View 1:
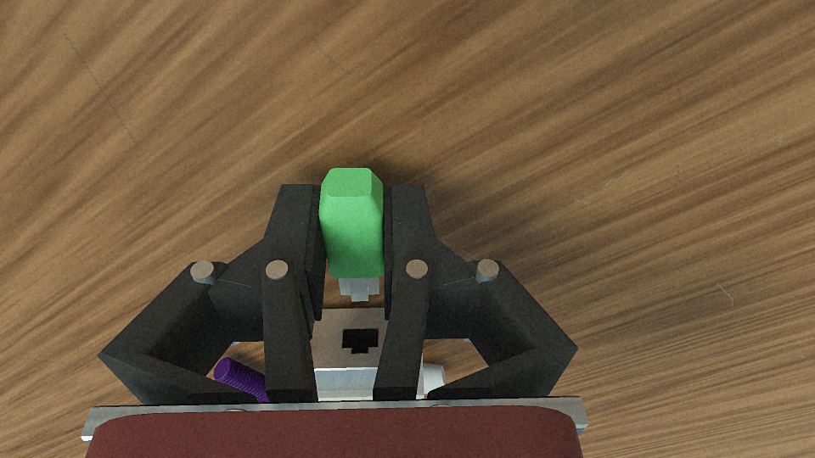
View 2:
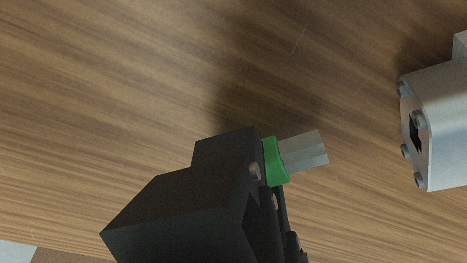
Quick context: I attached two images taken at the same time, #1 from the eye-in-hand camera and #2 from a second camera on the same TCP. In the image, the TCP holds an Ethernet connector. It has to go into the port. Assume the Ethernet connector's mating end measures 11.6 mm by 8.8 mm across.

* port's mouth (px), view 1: (360, 338)
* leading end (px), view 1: (360, 285)
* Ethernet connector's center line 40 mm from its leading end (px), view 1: (351, 202)
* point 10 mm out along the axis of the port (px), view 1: (357, 322)
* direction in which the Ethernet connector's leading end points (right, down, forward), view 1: [-0.03, 0.61, 0.79]
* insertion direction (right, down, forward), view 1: [0.01, 0.67, 0.74]
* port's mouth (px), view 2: (413, 133)
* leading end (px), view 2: (323, 145)
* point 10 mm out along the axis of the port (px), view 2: (380, 141)
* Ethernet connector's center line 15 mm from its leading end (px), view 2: (282, 158)
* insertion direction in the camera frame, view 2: [0.91, -0.27, -0.31]
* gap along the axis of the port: 0.0278 m
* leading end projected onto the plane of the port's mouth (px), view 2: (410, 124)
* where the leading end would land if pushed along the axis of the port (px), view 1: (366, 331)
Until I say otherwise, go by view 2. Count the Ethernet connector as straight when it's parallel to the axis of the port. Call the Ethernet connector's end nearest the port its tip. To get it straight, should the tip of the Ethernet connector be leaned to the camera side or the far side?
Lean it 4.2° to the camera side.
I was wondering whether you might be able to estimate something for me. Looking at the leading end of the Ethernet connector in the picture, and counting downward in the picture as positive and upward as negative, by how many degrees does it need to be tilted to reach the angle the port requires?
+2.8°
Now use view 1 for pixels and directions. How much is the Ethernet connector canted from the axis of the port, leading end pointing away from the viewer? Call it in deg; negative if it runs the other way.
5.0
